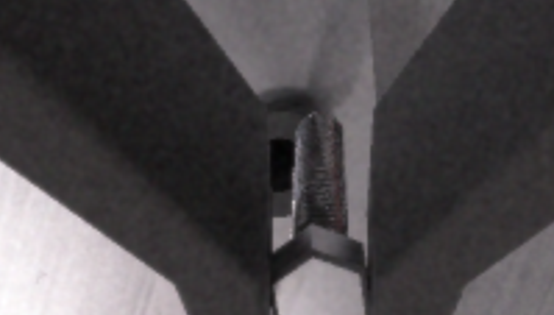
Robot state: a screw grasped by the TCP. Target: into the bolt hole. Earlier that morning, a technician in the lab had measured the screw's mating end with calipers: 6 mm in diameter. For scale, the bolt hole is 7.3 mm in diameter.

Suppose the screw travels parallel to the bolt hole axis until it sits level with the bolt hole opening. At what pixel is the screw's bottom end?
(317, 127)
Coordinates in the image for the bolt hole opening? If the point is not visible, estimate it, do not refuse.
(279, 165)
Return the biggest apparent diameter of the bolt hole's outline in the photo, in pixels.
58
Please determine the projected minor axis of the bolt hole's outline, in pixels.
53
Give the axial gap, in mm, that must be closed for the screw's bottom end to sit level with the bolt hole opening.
2.3 mm
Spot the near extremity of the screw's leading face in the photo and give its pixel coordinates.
(313, 112)
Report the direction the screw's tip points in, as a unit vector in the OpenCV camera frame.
[0.00, -0.45, 0.89]
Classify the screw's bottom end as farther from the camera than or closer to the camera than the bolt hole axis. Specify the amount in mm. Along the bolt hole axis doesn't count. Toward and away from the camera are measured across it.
3.4 mm closer
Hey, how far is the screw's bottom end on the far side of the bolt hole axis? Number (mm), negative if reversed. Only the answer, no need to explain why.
-3.4
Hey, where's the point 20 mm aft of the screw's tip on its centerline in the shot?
(320, 201)
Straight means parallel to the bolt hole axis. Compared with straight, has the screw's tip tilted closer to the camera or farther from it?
Farther from the camera.
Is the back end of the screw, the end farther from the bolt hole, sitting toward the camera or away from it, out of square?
Toward the camera
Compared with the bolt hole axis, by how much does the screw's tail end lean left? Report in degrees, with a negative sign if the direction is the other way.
7
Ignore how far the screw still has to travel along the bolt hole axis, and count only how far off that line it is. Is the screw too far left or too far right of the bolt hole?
right
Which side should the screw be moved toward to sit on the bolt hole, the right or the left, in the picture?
left
